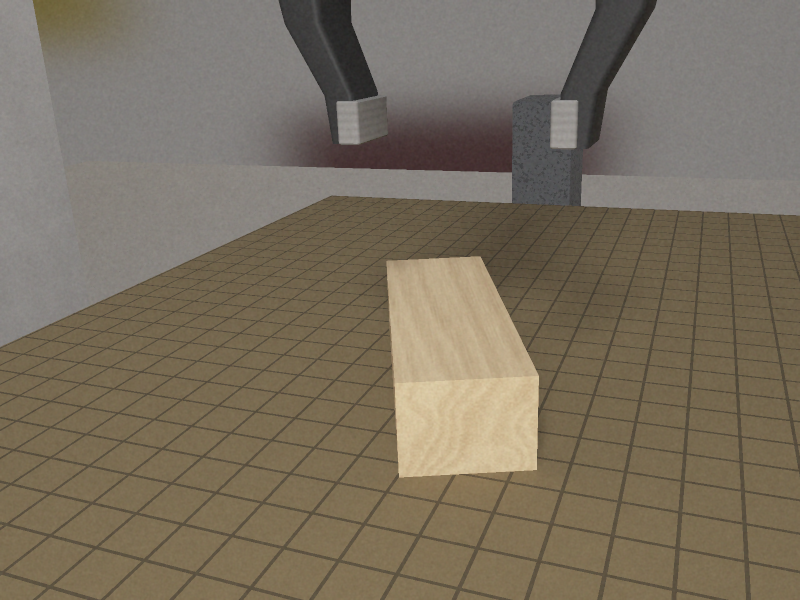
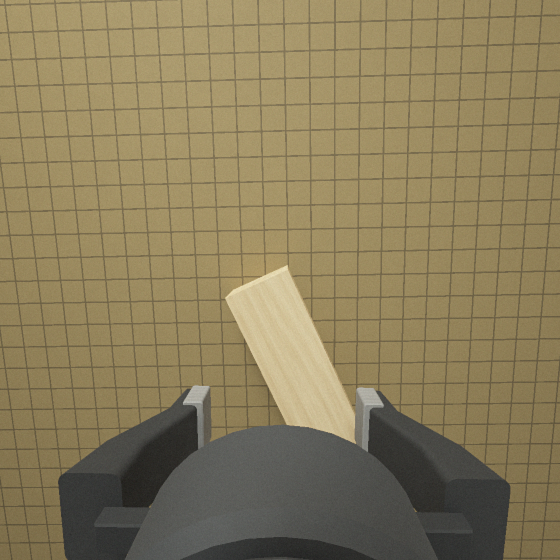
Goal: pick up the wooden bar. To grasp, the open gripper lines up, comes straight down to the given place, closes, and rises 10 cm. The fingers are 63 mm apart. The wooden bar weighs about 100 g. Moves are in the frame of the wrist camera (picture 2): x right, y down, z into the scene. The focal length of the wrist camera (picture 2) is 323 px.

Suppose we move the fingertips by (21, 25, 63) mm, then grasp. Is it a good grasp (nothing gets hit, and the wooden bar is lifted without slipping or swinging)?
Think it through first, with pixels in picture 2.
Open fingertips: (264, 411) and (364, 412)
Their height above the table: 34 mm
Way in: clear.
Between the pads: nothing. They close 3 mm short of it.
Answer: No.

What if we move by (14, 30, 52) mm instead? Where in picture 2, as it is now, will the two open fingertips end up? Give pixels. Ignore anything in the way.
(253, 426) and (358, 428)

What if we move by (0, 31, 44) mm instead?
(227, 433) and (337, 435)

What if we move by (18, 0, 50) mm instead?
(259, 377) and (365, 378)
